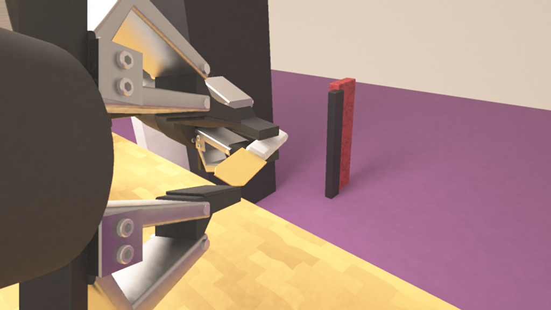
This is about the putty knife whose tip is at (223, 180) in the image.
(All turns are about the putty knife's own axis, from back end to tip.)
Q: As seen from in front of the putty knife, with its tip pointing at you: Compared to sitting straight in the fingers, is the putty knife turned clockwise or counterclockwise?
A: Clockwise
